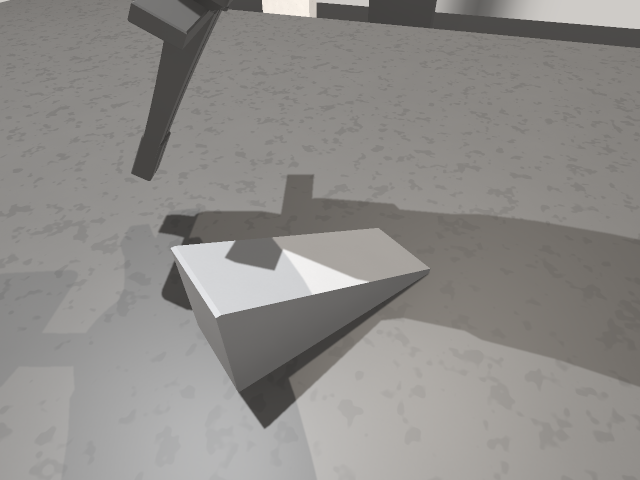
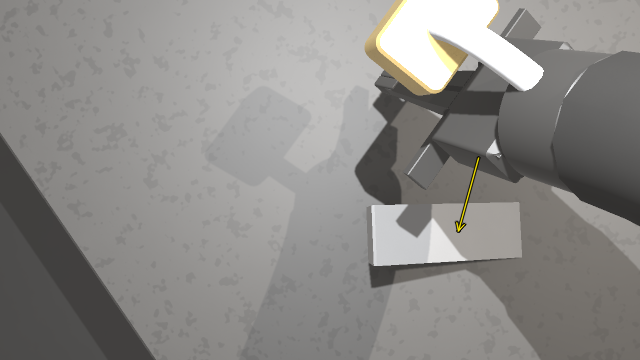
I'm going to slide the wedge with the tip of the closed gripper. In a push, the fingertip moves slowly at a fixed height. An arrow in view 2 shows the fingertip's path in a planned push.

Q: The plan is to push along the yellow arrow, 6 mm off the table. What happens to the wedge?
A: It slides, and turns clockwise by about 30° (seen from above).
